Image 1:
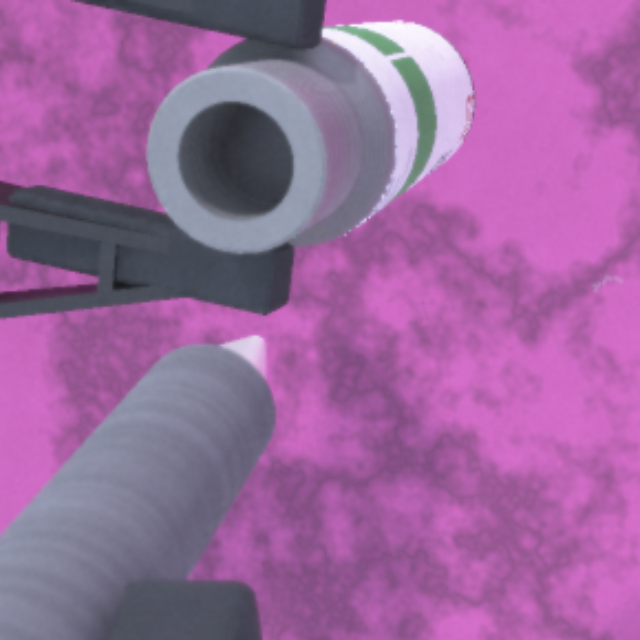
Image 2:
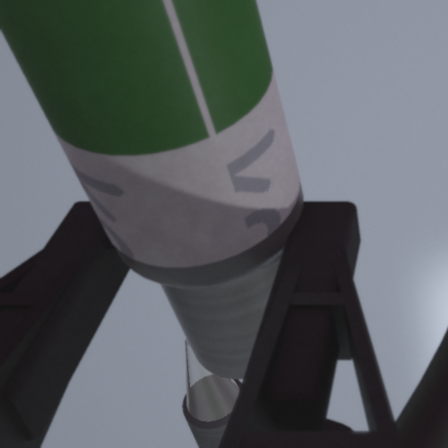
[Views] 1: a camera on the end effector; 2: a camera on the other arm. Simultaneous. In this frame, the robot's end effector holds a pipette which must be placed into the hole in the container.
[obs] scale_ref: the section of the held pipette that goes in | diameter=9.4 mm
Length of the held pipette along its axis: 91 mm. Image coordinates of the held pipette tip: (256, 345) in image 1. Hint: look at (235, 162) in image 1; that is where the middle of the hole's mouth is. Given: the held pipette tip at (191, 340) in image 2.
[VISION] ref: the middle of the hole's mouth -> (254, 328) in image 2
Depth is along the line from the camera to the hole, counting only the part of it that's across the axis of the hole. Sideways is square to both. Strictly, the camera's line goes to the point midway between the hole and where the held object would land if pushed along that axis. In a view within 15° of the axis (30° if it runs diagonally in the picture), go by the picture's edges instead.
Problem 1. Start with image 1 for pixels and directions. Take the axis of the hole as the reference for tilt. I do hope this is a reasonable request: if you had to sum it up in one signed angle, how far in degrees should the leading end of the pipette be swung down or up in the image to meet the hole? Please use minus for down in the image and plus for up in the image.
-5°
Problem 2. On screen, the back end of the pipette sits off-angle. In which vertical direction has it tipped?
Down
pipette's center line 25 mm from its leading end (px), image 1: (194, 428)
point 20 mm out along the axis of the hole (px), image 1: (181, 182)
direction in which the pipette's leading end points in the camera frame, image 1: [0.01, -0.41, 0.91]
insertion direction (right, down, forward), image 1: [0.03, -0.34, 0.94]
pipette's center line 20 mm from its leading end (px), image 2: (214, 400)
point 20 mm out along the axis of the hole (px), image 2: (280, 399)
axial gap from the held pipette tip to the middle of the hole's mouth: 12.3 mm
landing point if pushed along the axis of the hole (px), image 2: (169, 294)
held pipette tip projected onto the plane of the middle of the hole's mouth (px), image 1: (283, 322)
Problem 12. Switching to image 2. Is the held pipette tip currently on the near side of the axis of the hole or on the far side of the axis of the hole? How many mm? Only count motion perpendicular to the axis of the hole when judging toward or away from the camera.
13.2 mm to the far side
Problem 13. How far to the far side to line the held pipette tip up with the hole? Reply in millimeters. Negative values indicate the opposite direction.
-13.2
